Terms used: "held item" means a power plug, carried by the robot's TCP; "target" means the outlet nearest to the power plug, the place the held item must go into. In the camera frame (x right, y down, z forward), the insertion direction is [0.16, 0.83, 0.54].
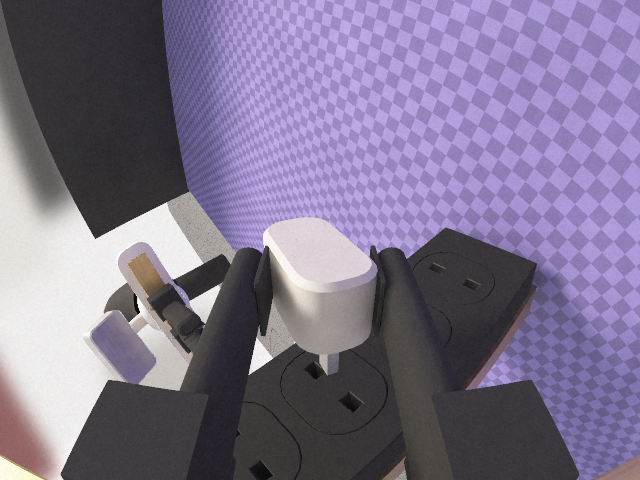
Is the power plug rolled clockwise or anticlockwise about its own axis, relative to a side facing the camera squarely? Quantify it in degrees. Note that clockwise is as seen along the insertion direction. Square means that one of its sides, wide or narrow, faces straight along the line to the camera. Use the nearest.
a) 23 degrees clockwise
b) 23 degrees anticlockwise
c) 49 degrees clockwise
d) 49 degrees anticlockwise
b
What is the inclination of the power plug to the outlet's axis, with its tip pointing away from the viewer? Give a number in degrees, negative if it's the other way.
-5
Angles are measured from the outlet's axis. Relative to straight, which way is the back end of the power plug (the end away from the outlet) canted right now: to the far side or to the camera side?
Far side
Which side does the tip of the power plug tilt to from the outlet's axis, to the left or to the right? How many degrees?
Left, 10 degrees
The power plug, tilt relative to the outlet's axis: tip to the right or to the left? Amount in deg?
Left, 10 degrees
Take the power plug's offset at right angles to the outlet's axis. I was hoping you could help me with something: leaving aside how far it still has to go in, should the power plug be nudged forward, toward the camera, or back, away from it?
forward
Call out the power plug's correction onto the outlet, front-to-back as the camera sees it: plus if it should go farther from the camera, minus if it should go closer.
-4.6 mm
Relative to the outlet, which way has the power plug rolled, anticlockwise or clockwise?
Clockwise
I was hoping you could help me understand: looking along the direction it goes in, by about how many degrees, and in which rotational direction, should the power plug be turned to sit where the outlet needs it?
16° counterclockwise
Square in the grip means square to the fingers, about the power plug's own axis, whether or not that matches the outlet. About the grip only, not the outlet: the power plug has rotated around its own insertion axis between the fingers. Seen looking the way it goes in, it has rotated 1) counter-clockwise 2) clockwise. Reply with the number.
1
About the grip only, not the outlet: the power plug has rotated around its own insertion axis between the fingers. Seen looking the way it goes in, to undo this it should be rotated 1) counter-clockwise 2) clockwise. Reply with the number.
2
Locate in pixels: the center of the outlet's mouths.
[332, 385]
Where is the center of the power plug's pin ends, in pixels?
[315, 347]
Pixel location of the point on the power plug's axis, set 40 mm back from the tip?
[314, 251]
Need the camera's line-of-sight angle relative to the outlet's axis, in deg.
33 degrees
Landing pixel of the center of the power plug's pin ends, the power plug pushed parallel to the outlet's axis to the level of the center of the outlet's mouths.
[324, 378]
